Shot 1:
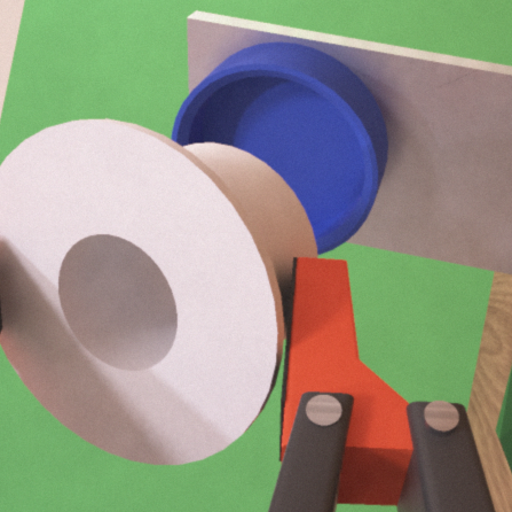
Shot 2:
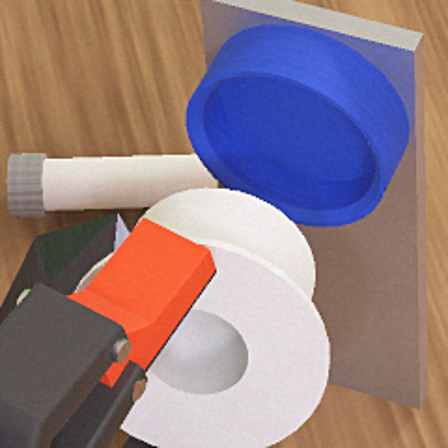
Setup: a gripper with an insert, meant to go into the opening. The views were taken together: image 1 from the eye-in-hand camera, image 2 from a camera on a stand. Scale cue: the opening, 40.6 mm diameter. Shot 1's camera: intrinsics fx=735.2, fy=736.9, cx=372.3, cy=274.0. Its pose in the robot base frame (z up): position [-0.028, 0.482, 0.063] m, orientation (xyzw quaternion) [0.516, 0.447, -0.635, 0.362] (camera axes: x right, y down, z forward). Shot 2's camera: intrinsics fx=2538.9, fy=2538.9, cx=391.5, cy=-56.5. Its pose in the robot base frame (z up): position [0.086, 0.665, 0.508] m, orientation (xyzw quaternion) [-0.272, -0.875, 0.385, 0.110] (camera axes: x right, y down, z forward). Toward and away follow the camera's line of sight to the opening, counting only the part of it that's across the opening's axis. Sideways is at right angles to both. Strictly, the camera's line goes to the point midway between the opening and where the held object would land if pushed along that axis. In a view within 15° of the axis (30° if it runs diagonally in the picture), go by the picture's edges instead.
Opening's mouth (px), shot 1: (273, 169)
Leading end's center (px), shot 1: (219, 252)
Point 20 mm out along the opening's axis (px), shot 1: (245, 213)
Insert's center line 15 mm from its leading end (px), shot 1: (170, 277)
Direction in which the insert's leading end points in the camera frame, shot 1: [0.35, -0.30, 0.89]
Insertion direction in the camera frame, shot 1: [0.17, -0.55, 0.82]
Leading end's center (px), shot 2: (221, 266)
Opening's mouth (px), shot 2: (284, 151)
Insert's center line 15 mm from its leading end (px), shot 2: (207, 310)
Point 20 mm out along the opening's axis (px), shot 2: (248, 216)
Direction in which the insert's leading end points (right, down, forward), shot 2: [0.12, -0.49, 0.86]
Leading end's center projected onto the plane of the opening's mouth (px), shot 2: (284, 150)
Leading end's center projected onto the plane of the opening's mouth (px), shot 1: (272, 169)
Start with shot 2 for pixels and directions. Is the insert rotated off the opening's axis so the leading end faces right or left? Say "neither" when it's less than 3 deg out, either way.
Left
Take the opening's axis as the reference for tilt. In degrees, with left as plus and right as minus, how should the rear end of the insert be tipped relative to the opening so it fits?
+7°
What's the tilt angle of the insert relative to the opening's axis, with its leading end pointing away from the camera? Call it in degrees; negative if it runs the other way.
17
